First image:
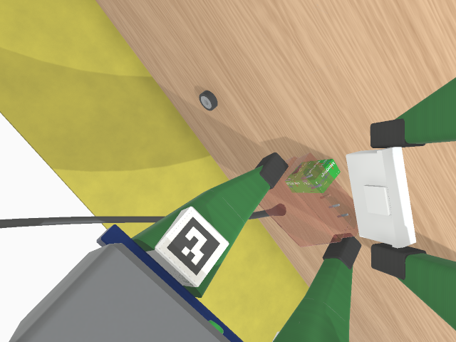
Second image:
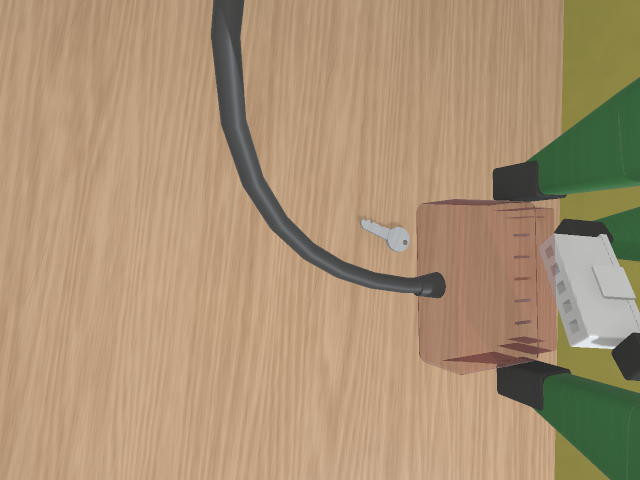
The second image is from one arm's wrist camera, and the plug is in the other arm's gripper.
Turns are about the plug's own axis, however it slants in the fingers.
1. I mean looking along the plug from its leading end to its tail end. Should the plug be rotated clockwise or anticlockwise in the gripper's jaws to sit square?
anticlockwise

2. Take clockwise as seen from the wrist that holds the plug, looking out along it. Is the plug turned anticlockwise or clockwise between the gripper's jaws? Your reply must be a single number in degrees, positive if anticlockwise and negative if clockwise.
+11

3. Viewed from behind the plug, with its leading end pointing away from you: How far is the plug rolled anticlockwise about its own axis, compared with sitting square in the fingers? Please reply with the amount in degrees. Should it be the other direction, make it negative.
+11
